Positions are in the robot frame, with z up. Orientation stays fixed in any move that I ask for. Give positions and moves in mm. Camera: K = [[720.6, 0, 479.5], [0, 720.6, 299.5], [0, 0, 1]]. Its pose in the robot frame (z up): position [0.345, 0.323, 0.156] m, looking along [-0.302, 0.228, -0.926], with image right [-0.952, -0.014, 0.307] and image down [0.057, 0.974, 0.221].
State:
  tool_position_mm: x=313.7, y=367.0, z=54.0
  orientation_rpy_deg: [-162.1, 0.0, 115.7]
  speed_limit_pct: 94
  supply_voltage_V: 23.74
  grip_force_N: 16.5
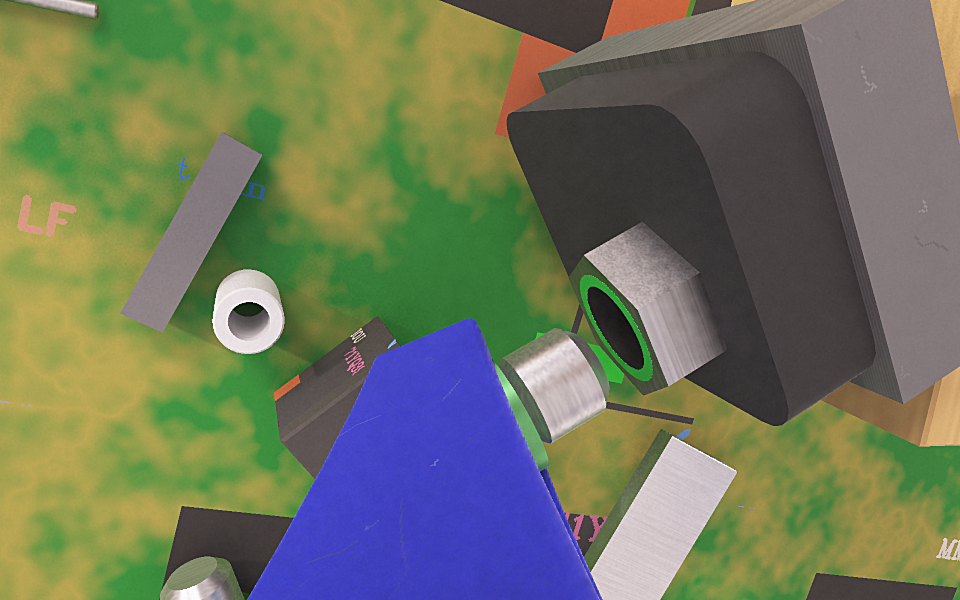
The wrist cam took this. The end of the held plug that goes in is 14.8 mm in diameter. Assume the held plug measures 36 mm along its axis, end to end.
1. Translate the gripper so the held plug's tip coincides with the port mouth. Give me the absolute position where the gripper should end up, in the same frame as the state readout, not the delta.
x=308.0, y=362.7, z=50.8
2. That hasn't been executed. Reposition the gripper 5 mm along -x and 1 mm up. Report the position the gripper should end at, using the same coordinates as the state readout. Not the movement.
x=308.7, y=367.0, z=55.0
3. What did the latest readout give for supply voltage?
23.74 V
